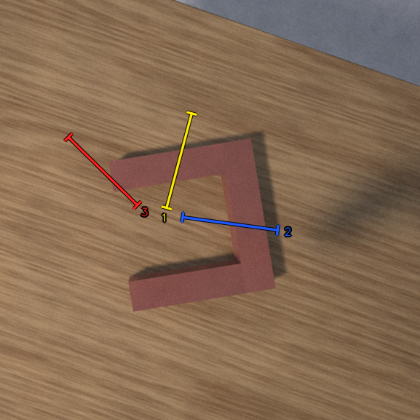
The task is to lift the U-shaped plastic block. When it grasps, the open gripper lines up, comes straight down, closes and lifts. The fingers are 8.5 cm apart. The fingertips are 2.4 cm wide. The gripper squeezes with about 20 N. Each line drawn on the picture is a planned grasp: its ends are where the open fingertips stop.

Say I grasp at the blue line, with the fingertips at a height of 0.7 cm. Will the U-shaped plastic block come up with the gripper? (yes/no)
yes
